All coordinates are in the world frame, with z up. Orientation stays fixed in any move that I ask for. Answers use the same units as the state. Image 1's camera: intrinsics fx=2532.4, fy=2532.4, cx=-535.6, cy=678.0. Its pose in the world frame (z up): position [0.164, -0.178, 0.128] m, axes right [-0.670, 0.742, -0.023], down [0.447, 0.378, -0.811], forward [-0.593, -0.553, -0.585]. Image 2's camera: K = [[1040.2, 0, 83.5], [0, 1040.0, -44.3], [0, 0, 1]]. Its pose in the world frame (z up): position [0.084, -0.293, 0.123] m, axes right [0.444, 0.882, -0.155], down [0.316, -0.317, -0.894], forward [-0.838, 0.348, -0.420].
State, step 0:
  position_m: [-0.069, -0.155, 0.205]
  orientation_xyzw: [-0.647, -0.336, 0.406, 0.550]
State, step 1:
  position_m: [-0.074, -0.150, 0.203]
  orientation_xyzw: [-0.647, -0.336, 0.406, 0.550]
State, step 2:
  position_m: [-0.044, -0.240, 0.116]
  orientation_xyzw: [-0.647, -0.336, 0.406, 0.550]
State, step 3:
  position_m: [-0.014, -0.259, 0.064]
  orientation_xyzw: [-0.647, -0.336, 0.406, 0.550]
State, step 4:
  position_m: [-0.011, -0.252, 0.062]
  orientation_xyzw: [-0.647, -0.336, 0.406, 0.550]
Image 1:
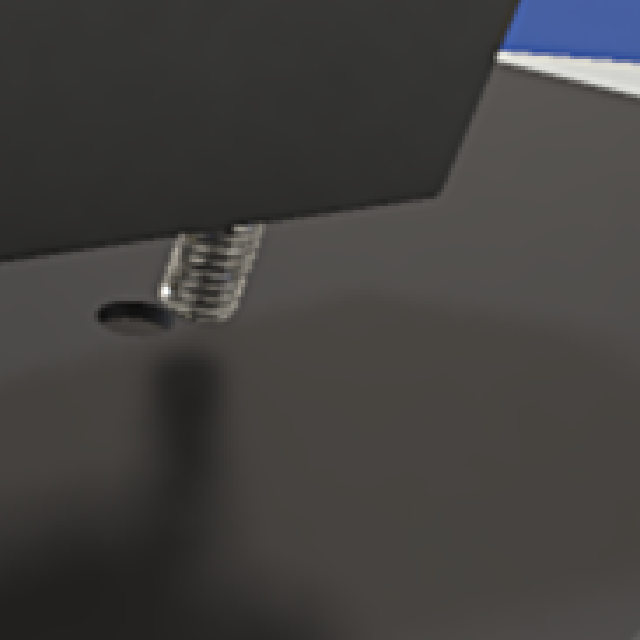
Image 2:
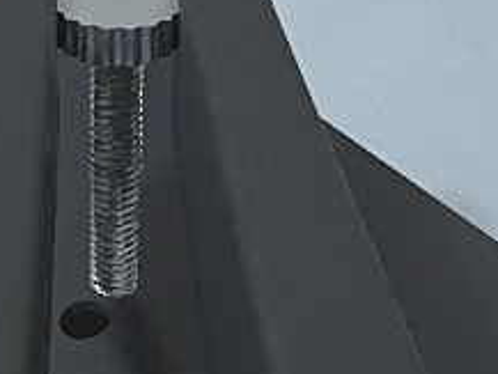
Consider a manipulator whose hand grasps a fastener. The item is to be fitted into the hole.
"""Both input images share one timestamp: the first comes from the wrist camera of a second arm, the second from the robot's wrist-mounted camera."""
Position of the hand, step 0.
[-0.069, -0.155, 0.205]

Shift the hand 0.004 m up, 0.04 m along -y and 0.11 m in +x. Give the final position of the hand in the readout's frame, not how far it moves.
[0.099, -0.292, 0.066]

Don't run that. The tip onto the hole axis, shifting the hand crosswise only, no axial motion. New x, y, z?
[-0.011, -0.257, 0.062]
